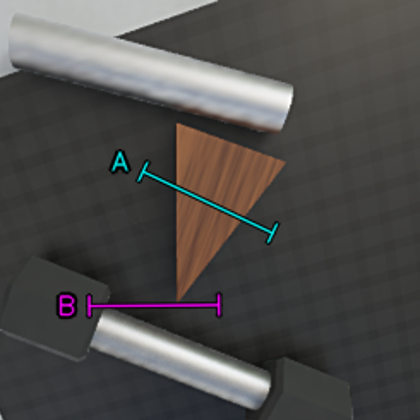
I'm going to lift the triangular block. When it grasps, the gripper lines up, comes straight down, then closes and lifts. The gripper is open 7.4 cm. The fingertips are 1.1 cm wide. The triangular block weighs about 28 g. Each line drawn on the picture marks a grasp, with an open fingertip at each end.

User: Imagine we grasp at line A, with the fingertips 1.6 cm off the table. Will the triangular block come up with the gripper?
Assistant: Yes
